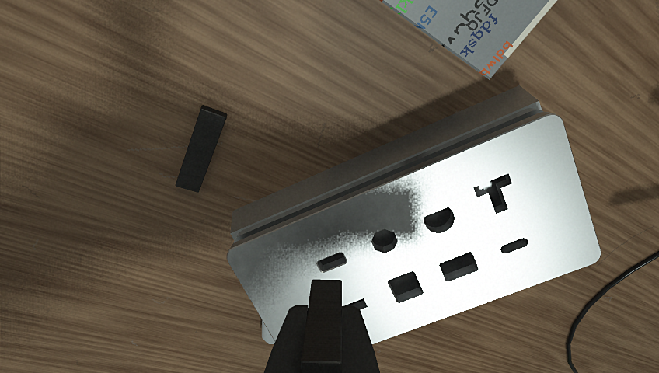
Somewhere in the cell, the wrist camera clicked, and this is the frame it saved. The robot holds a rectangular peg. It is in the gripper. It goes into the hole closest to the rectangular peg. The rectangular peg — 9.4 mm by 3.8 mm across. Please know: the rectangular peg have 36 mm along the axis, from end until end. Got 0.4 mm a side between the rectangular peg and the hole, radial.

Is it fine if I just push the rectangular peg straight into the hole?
Not yet. Roll the rectangular peg 25 degrees anticlockwise, as seen from its back end. Move the rectangular peg 1.3 mm to the right and 4.7 mm further from the camera. Then push it straight in.
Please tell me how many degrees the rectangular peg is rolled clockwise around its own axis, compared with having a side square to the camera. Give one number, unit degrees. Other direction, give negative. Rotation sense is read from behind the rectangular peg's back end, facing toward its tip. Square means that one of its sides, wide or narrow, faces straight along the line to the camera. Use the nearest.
-3
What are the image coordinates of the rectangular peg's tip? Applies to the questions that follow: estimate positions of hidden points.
[326, 284]
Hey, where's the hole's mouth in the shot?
[331, 262]
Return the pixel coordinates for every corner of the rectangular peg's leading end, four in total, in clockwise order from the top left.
[311, 278], [341, 279], [341, 290], [311, 289]
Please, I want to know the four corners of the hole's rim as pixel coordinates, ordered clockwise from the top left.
[316, 262], [341, 252], [347, 262], [321, 272]
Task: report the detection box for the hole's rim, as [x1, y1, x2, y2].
[316, 252, 347, 272]
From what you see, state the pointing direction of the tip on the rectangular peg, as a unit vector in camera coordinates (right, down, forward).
[0.02, -0.30, 0.95]
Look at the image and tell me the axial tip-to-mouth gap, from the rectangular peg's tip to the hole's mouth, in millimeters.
23.4 mm
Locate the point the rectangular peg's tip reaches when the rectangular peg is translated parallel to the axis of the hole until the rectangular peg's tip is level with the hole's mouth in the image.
[328, 250]
